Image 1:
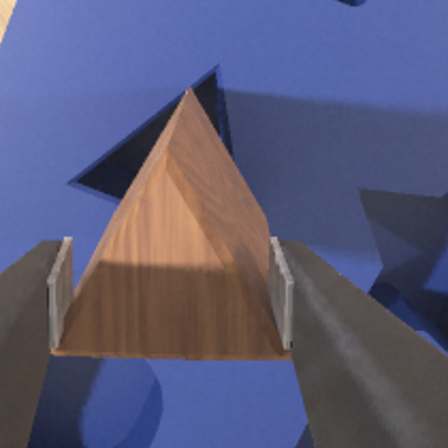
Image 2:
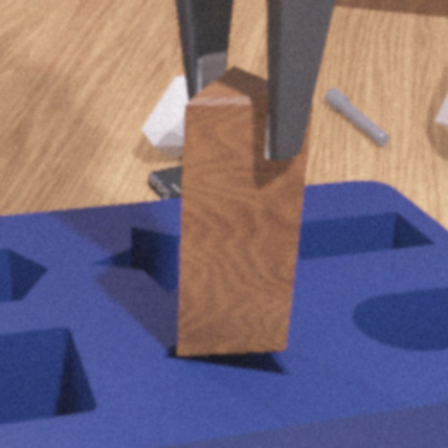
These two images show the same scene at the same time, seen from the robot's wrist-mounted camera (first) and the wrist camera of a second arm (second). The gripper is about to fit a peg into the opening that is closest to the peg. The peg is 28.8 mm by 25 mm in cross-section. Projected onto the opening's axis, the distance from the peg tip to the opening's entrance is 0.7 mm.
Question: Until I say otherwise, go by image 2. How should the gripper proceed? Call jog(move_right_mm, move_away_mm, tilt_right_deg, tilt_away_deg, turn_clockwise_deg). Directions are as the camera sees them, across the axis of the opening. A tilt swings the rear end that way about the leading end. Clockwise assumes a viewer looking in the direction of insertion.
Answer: jog(0.8, -2.2, -1, 3, 21)

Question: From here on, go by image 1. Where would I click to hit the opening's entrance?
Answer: (177, 168)

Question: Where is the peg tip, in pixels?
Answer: (189, 173)

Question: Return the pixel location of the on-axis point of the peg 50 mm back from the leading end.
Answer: (175, 249)

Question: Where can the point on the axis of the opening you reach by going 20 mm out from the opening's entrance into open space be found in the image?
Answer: (178, 194)

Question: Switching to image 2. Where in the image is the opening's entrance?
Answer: (229, 345)

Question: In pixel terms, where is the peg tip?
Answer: (227, 338)

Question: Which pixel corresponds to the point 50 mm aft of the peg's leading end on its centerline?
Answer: (238, 162)

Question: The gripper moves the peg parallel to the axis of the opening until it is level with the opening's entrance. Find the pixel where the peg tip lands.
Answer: (226, 341)

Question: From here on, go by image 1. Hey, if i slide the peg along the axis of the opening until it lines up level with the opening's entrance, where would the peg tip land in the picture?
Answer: (189, 172)

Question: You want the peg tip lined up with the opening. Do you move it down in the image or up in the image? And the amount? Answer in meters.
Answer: Up, 0.0008 m
